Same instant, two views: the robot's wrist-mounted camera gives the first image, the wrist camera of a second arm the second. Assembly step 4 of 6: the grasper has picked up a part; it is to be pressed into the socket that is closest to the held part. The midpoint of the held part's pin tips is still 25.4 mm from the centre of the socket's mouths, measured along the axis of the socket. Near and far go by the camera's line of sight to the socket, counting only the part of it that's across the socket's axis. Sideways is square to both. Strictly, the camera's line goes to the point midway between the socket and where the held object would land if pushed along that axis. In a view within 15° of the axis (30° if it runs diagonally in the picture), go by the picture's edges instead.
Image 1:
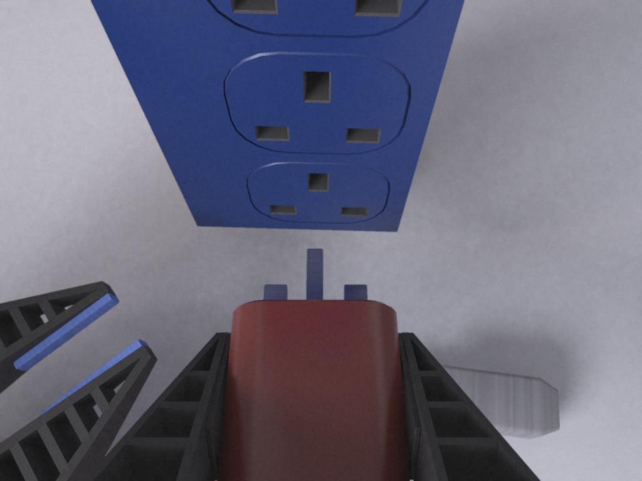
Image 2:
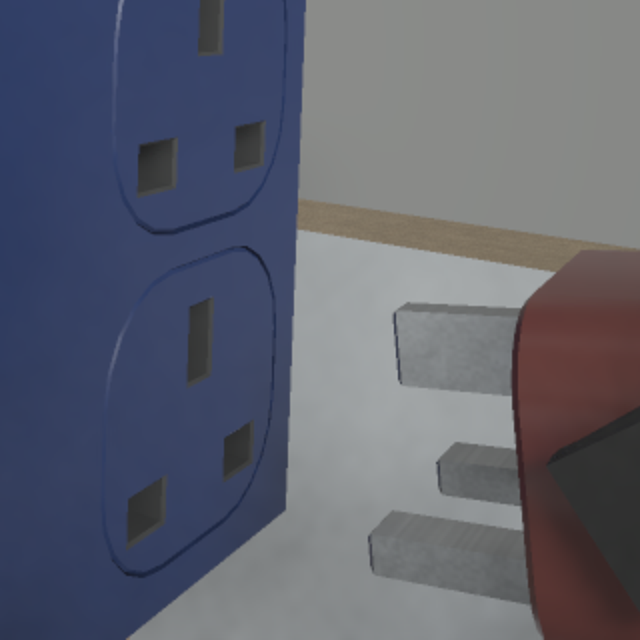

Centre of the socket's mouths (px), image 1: (318, 195)
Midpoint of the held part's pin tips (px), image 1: (315, 270)
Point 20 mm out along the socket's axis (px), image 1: (315, 259)
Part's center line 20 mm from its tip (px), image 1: (315, 341)
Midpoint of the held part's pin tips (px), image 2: (406, 413)
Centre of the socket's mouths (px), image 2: (198, 402)
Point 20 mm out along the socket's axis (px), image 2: (356, 446)
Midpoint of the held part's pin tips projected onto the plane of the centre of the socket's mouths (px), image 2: (200, 360)
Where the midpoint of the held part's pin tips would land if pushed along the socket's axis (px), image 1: (318, 187)
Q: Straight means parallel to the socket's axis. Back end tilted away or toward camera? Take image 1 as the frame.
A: toward
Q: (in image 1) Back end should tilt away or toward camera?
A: away
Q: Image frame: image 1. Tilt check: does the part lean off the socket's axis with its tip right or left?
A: Left
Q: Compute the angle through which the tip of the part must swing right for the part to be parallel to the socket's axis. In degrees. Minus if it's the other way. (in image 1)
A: +1.7
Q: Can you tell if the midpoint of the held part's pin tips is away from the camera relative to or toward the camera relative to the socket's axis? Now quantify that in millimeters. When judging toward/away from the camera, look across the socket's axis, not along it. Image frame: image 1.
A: Toward, 5 mm
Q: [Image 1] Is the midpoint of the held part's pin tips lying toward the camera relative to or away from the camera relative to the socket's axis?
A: Toward
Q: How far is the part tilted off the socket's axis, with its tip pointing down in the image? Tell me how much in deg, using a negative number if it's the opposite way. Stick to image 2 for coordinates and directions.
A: +7.8
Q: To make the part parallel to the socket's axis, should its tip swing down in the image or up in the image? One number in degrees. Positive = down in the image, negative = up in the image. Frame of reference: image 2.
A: -7.8
